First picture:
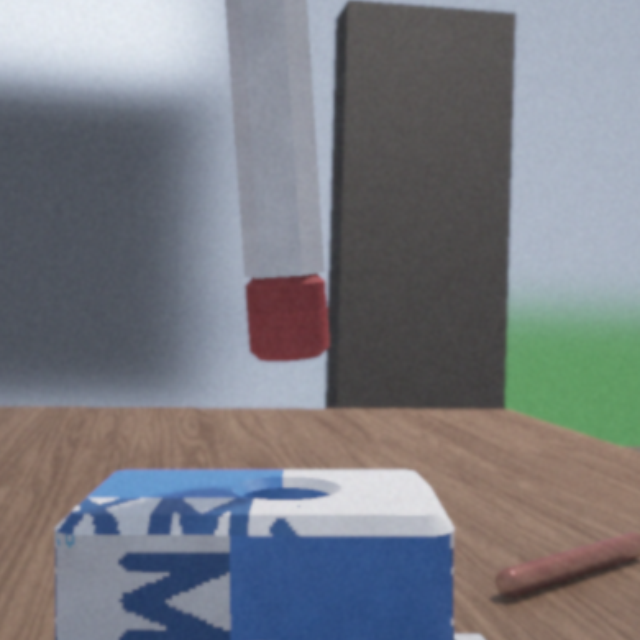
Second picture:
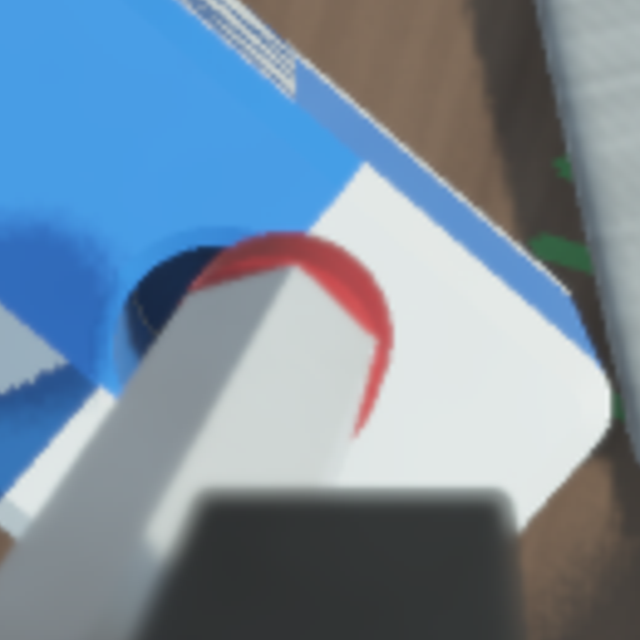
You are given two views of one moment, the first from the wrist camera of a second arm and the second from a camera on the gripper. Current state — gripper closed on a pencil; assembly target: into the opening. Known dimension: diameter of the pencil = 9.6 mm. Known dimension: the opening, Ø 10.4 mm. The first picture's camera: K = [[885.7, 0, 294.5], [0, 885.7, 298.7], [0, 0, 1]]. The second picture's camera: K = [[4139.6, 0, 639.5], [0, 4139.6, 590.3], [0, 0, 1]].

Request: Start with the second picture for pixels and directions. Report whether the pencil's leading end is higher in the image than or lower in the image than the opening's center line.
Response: higher

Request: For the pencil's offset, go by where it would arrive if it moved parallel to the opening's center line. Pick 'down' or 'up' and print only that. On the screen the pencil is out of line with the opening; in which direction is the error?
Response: up

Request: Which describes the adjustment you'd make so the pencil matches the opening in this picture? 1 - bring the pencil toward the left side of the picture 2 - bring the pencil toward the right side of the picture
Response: 1
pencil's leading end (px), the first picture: (290, 357)
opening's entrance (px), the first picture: (286, 487)
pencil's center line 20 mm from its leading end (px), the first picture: (278, 188)
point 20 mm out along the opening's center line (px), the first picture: (285, 312)
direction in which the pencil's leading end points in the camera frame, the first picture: [0.07, 1.00, 0.07]
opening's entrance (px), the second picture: (219, 353)
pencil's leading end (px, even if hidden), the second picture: (290, 331)
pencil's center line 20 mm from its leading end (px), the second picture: (246, 415)
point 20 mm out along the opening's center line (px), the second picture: (212, 428)
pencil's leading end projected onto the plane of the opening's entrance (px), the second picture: (289, 283)
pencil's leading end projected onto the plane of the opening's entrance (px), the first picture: (290, 478)
